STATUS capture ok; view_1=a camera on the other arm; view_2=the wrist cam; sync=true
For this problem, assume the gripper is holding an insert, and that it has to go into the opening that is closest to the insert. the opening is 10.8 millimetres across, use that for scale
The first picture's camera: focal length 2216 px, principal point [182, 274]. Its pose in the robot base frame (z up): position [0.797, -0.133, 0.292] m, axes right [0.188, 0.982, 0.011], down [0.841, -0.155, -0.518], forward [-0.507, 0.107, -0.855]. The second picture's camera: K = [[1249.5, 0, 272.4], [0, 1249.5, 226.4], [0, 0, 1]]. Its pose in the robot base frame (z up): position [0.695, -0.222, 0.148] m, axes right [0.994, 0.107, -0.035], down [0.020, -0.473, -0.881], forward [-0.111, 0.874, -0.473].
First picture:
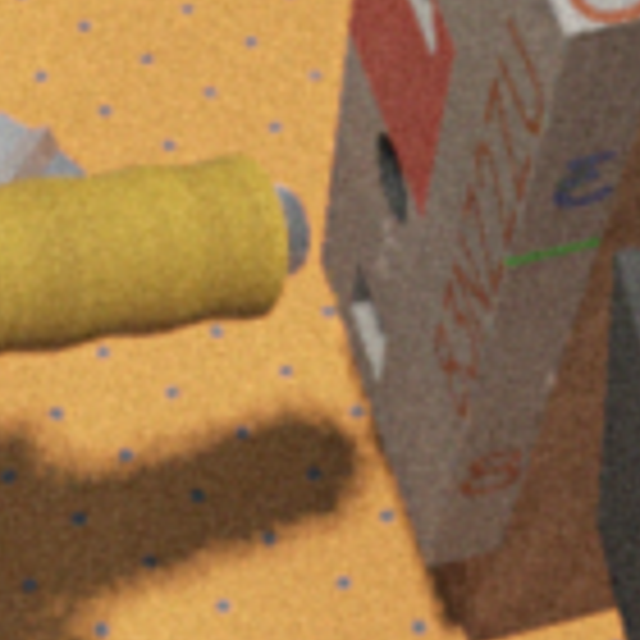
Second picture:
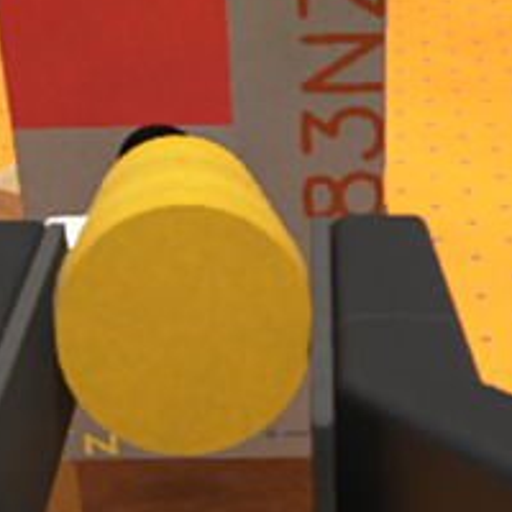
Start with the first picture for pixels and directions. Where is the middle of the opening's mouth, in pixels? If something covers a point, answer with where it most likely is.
[391, 177]
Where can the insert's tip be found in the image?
[286, 230]
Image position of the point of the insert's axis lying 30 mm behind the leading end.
[49, 264]
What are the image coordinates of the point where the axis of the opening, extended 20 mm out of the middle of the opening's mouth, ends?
[223, 215]
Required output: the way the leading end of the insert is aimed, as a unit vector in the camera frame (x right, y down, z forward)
[0.86, -0.13, 0.49]
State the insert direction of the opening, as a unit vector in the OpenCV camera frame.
[0.96, -0.22, 0.15]
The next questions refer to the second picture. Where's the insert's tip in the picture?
[178, 214]
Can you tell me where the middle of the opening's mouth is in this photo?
[160, 163]
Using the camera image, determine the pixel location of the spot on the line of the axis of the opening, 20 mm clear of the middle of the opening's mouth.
[140, 239]
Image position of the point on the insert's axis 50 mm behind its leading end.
[183, 297]
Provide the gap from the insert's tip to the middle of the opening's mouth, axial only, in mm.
14 mm
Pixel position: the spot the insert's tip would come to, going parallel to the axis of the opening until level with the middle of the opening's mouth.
[189, 164]
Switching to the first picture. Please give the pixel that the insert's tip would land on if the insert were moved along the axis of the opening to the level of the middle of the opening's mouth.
[401, 204]
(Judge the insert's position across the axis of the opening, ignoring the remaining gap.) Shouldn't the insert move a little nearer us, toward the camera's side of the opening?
No
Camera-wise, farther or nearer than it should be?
Nearer
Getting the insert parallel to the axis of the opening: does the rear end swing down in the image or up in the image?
down
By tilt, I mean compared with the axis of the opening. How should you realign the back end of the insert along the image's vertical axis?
Tilt it down
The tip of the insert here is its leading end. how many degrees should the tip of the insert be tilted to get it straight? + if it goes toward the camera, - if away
+21°
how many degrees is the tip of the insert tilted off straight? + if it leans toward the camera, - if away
-21°
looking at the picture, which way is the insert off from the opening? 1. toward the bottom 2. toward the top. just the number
1
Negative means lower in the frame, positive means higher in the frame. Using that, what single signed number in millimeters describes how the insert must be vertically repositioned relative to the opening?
+3 mm
